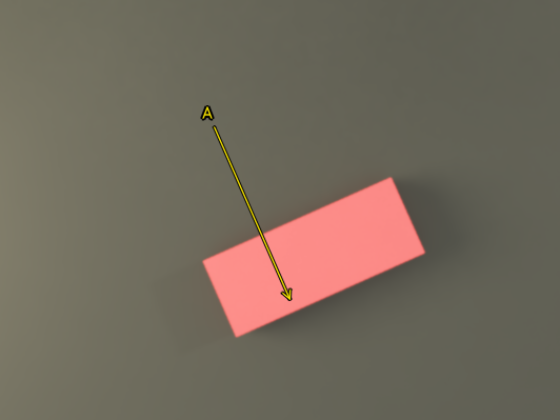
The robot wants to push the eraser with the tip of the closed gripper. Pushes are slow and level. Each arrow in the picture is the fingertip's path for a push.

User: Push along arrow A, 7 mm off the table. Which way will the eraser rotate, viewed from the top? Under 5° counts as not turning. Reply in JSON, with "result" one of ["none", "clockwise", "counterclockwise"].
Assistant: {"result": "counterclockwise"}
